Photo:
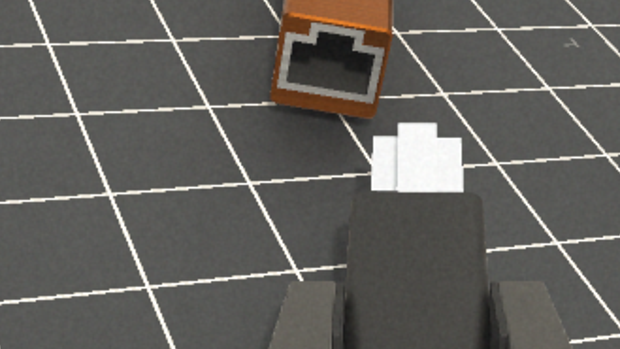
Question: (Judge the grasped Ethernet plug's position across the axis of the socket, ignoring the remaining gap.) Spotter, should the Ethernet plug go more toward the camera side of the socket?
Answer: Yes
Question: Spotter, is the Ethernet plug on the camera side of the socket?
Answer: No
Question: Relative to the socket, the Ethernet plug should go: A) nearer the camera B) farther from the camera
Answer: A
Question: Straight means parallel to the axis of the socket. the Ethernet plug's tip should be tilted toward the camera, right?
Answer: no
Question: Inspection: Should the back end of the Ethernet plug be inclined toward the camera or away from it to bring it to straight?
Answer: The back end should be inclined 2.9° toward the camera.
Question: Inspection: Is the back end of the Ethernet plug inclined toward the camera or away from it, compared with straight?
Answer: The back end is inclined 2.9° away from the camera.
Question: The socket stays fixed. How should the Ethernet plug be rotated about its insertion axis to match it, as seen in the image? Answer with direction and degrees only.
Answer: clockwise 10.6 degrees
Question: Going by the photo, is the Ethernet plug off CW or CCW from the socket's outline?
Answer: It's off 10.6° CCW.
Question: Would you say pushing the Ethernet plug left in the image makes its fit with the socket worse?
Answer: No
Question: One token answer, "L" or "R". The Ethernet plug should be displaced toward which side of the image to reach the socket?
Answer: L
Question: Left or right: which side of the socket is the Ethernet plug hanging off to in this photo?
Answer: right
